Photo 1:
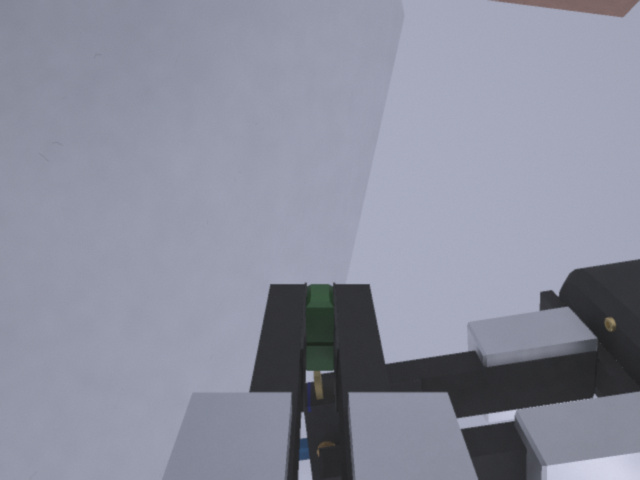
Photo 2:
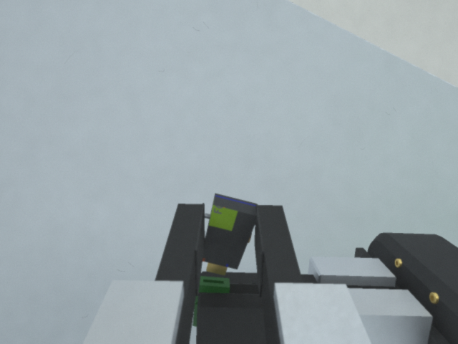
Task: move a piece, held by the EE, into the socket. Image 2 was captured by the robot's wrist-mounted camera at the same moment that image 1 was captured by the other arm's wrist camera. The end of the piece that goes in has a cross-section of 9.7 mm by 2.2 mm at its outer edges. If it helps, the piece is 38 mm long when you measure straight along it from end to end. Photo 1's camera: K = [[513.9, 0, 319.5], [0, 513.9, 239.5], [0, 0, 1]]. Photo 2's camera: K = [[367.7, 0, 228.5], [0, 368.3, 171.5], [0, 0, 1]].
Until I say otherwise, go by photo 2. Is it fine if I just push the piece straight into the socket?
No. Tilt the piece's back end 9° to the left and 8° further from the camera, pivoting on its tip. Shift the piece 1 mm to the left and 1 mm nearer to the camera. Then push it straight in.
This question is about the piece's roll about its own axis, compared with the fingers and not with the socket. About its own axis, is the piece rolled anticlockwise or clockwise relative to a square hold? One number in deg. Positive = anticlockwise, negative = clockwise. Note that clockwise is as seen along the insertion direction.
-1
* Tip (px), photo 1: [316, 370]
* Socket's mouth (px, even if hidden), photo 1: [319, 357]
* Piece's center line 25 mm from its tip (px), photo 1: [326, 437]
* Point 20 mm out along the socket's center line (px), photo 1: [319, 407]
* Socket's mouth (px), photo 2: [213, 281]
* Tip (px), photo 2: [215, 272]
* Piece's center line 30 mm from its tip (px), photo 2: [231, 220]
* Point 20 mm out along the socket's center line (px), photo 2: [217, 244]
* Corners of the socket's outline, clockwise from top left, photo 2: [203, 279], [223, 280], [223, 283], [203, 281]
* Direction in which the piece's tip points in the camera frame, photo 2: [-0.26, 0.90, 0.35]
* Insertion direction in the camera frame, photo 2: [-0.11, 0.97, 0.22]
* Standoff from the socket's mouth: 5 mm
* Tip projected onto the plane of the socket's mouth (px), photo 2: [214, 280]
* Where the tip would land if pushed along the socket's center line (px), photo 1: [316, 358]
